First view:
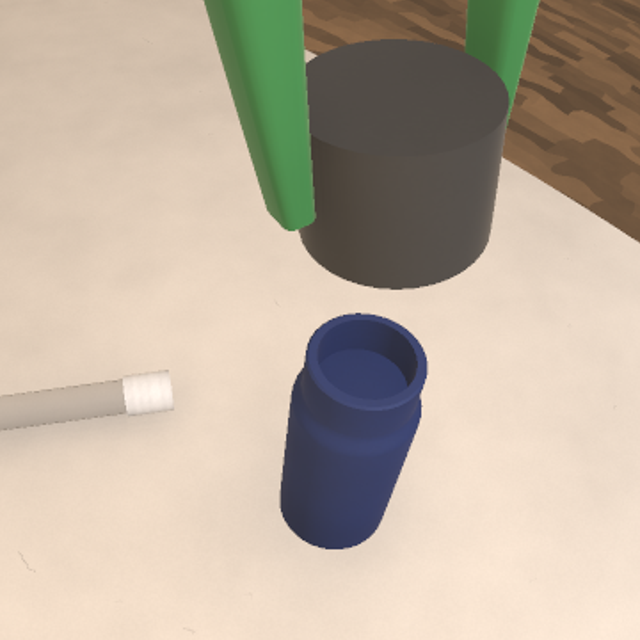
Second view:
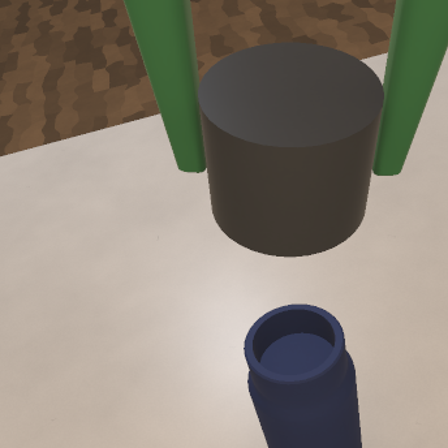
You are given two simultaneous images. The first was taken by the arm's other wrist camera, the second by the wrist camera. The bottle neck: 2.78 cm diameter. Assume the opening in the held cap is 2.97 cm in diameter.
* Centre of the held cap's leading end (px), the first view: (394, 219)
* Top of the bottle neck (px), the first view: (367, 357)
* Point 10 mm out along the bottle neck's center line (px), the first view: (374, 328)
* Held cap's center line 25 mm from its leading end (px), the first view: (397, 97)
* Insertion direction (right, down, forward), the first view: [-0.16, 0.62, 0.76]
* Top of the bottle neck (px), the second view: (293, 340)
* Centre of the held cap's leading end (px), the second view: (288, 201)
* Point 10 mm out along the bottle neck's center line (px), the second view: (288, 317)
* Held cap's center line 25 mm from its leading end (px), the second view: (290, 96)
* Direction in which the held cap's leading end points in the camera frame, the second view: [0.00, 0.60, 0.80]
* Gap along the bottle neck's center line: 44.8 mm
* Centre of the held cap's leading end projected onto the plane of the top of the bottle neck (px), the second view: (311, 330)
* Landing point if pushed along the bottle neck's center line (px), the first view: (357, 375)

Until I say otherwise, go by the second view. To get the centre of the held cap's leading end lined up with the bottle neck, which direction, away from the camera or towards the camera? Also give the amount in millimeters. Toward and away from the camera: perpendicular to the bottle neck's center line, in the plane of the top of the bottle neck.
Towards, 2.2 mm

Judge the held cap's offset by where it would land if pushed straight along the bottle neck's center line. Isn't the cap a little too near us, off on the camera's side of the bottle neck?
No

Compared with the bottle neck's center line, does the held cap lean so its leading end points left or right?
Left

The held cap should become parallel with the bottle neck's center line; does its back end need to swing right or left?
Left

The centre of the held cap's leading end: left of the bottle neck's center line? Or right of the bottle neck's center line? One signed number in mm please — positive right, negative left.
5.2

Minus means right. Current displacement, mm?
-5.2 mm

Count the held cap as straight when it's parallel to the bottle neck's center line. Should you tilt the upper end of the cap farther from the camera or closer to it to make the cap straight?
farther

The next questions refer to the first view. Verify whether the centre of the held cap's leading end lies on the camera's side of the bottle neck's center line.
Yes

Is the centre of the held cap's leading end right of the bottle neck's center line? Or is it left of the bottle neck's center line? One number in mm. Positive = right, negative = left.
-1.3

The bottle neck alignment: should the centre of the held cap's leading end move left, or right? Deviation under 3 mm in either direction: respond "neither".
neither

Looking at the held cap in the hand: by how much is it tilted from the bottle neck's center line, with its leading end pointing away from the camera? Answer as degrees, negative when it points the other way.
4

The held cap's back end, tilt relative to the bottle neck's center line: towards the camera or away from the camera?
Towards
